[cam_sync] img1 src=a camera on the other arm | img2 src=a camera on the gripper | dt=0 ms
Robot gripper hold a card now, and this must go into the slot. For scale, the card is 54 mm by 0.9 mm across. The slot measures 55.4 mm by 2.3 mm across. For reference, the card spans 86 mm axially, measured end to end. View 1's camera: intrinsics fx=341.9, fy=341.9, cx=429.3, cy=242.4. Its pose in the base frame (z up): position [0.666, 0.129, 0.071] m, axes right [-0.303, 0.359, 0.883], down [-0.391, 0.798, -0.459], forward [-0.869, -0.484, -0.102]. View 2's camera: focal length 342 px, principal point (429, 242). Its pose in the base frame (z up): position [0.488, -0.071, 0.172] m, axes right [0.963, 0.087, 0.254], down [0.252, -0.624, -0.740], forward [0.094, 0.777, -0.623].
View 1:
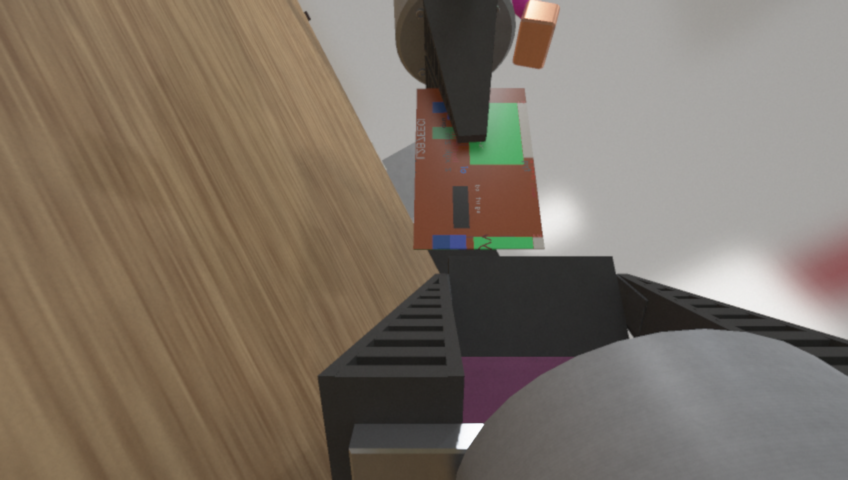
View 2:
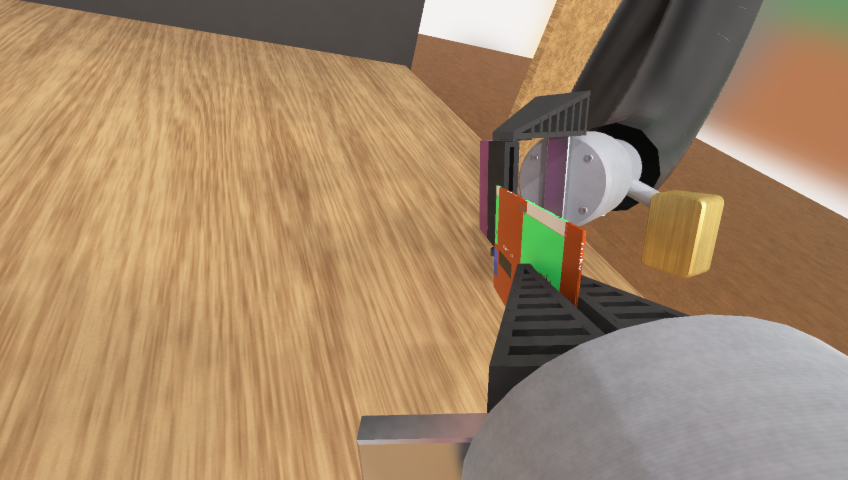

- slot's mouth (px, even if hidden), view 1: (527, 258)
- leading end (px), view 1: (478, 249)
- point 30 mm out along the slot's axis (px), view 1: (520, 189)
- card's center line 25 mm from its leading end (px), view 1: (476, 195)
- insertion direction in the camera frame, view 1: [0.00, 0.93, -0.36]
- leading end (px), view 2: (495, 237)
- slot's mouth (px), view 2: (510, 201)
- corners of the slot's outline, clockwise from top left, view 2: (509, 147), (514, 147), (510, 251), (506, 251)
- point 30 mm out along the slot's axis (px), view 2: (530, 214)
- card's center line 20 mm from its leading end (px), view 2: (506, 250)
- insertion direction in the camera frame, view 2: [-0.07, -0.30, 0.95]
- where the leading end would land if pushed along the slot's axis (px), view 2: (492, 234)
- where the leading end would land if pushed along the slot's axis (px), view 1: (479, 266)
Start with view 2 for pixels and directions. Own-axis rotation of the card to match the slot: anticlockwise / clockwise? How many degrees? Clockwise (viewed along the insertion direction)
1 deg anticlockwise
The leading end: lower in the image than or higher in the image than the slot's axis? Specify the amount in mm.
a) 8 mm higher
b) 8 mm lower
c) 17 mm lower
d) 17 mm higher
c
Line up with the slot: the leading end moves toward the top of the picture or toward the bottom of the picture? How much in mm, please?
17 mm up
